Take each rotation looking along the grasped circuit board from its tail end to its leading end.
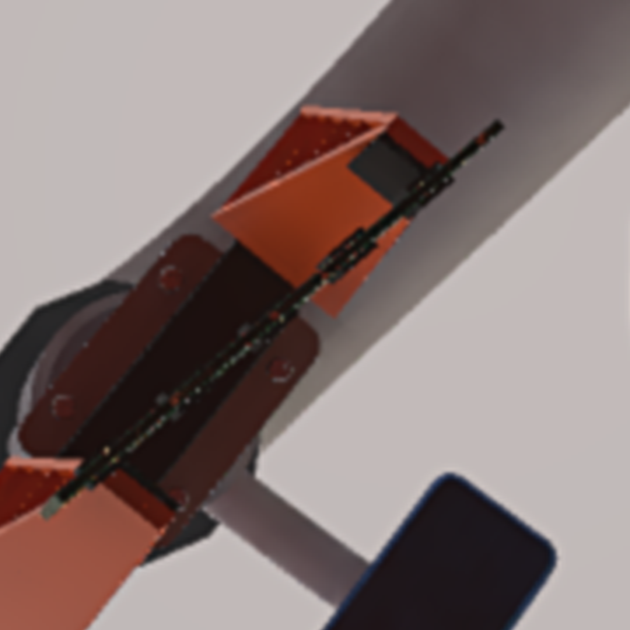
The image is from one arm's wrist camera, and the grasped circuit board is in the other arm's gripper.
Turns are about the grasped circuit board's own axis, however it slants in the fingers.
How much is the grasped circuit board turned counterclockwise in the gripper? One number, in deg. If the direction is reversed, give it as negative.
10.6

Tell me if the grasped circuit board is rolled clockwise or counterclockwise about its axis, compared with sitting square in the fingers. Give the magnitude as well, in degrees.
Counterclockwise, 10.6°
